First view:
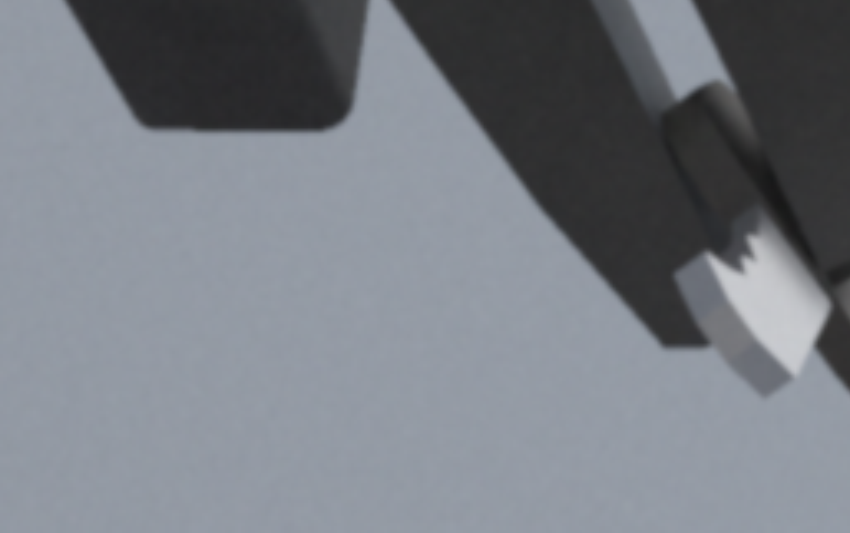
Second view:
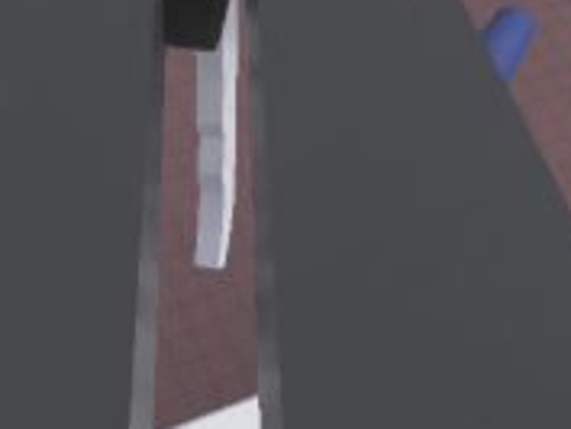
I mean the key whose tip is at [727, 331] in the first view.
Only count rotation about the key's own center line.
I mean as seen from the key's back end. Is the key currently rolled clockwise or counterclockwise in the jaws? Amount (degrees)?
clockwise, 10°
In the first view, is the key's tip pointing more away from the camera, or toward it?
toward
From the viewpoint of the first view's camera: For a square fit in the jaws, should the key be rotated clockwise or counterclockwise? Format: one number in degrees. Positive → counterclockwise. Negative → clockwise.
-10
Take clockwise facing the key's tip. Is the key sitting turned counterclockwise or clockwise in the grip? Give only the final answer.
counterclockwise
